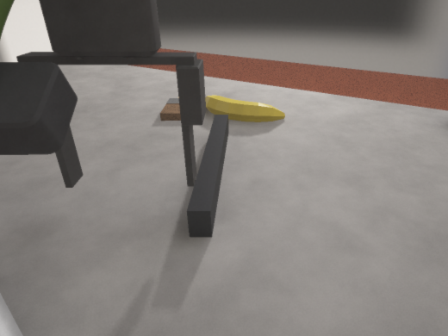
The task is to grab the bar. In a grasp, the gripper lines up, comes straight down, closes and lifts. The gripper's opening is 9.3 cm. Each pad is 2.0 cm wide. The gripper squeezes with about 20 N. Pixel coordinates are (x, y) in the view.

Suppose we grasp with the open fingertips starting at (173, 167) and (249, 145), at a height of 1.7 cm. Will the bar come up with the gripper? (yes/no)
yes
